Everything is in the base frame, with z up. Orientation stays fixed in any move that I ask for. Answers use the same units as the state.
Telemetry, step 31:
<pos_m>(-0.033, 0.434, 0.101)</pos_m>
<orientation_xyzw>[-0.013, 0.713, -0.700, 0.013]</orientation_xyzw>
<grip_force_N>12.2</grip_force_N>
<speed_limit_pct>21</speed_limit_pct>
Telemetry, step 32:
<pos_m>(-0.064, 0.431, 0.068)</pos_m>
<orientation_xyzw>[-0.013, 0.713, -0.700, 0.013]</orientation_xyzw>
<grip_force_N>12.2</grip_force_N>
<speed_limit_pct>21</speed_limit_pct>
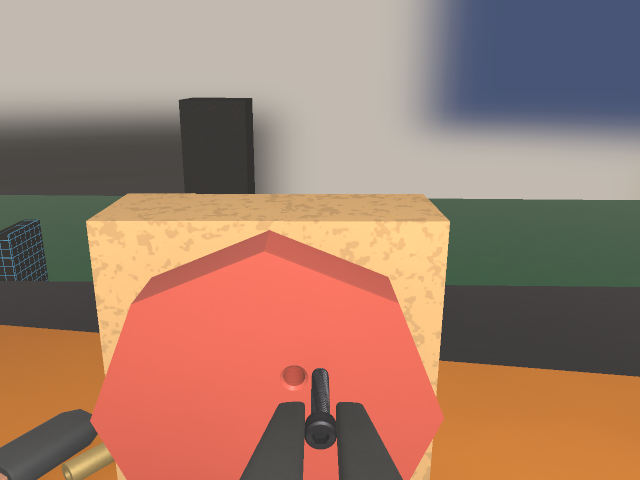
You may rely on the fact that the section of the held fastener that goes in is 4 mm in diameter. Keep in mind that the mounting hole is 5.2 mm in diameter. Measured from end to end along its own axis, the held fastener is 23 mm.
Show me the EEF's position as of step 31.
(-0.033, 0.434, 0.101)
